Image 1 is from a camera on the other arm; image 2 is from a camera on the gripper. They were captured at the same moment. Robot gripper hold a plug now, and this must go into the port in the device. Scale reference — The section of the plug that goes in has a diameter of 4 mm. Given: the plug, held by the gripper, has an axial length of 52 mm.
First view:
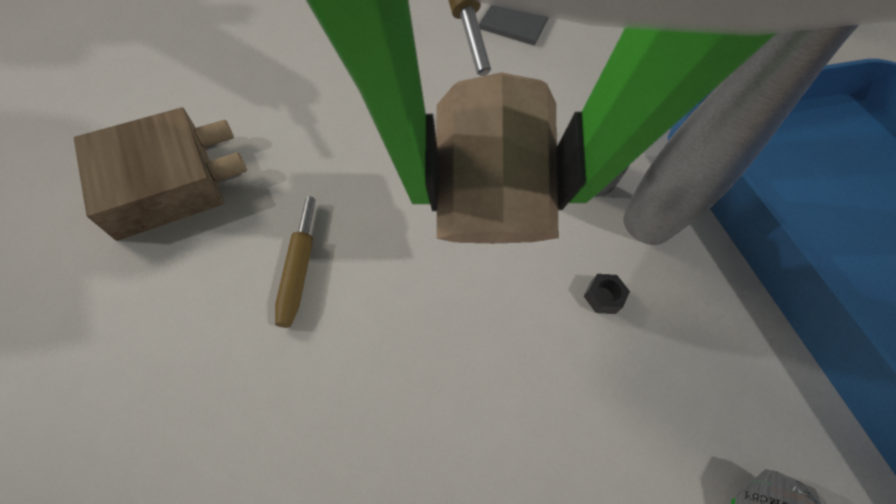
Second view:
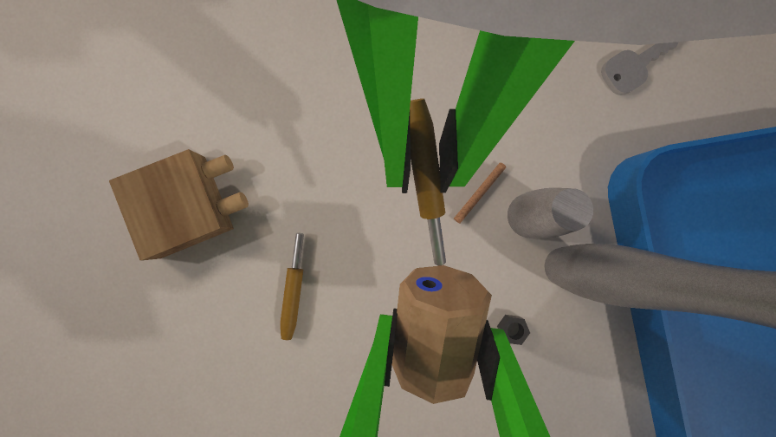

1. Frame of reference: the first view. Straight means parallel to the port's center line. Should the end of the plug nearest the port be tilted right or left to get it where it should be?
left
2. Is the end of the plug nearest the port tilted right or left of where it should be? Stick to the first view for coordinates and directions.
right
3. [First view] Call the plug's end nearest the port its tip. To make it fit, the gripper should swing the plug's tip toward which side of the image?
Left
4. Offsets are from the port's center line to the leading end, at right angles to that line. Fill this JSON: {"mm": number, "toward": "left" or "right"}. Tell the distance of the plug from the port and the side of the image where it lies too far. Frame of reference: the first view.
{"mm": 2.8, "toward": "right"}
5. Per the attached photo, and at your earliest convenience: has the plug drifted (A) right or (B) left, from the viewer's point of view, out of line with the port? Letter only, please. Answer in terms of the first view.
A
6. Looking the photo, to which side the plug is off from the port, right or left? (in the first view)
Right
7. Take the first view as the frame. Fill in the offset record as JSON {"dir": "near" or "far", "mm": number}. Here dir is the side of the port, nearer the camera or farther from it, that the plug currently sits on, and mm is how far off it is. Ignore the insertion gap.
{"dir": "far", "mm": 1.5}
